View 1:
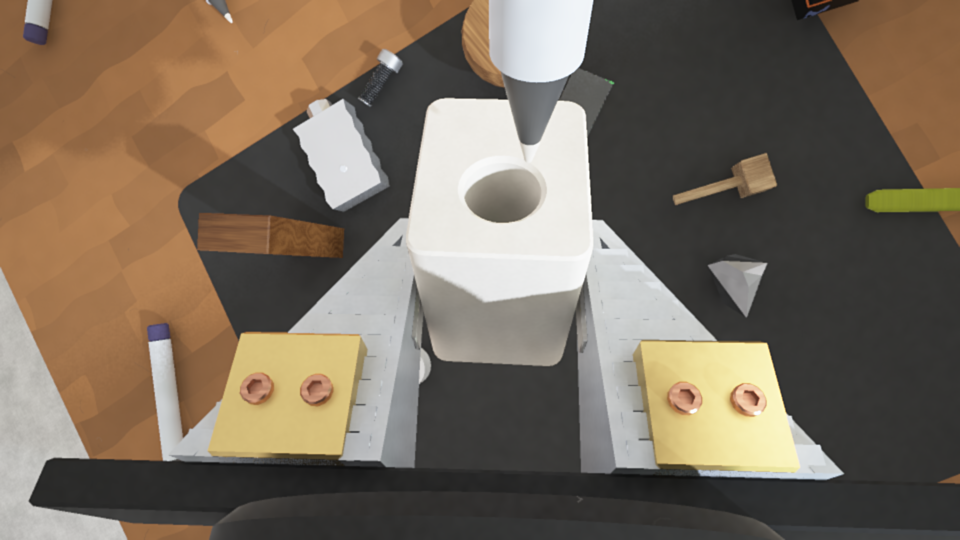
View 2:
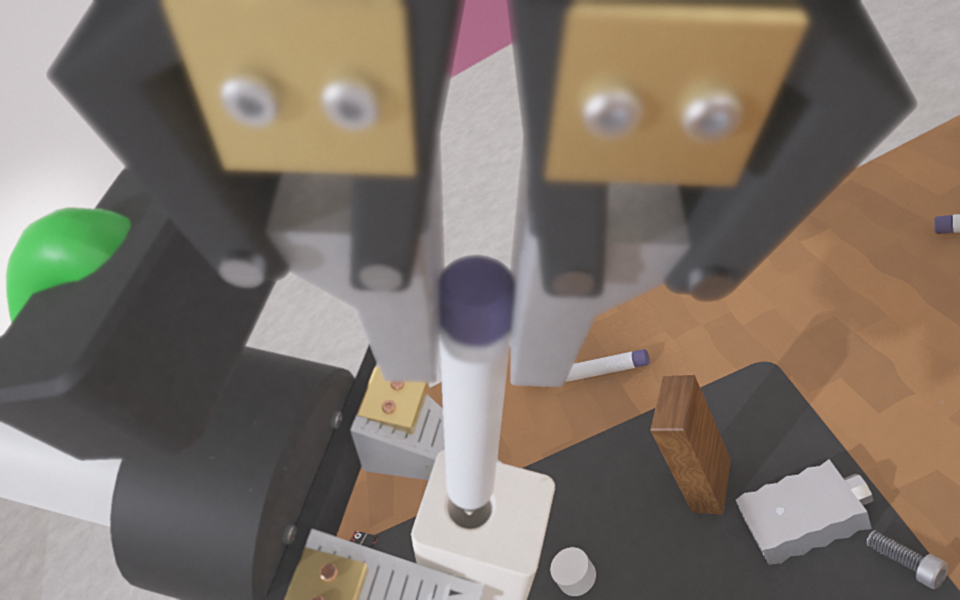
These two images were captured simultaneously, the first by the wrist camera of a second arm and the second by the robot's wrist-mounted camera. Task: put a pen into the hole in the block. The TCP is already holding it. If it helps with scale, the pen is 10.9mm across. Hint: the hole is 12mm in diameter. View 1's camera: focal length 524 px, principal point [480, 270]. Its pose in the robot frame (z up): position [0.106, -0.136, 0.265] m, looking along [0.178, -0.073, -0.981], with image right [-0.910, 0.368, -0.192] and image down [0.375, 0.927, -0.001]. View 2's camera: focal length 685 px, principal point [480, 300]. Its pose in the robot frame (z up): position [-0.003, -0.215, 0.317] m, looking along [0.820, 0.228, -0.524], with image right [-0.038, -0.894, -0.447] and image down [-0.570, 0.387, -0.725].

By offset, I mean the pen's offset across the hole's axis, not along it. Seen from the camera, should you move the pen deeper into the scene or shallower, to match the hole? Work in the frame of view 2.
Deeper
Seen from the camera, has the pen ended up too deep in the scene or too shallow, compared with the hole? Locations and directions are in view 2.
Too shallow
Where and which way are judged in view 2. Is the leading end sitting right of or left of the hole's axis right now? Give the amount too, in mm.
0 mm
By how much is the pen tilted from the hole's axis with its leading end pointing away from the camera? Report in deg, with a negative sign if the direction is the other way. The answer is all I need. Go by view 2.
0.0
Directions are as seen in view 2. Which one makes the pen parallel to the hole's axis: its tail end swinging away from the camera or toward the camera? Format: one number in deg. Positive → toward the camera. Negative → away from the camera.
0.0
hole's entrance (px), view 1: [502, 188]
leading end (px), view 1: [528, 159]
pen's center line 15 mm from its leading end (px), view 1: [534, 71]
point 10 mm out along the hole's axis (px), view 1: [503, 140]
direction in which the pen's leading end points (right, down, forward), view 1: [0.02, 0.52, 0.85]
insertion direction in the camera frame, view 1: [0.02, 0.52, 0.85]
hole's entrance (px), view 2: [470, 505]
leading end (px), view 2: [469, 512]
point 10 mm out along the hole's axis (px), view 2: [470, 491]
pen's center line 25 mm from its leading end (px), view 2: [470, 473]
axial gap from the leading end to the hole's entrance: 5 mm
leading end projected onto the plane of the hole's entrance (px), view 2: [469, 519]
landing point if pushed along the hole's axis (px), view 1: [526, 185]
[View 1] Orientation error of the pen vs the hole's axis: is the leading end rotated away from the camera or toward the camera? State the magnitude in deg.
0.0°
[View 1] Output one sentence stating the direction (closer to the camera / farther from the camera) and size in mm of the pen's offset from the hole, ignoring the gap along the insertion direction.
The pen is 1 mm farther from the camera.
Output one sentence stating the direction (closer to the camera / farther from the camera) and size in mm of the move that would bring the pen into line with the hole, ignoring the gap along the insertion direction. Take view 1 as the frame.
Move it 1 mm closer to the camera.
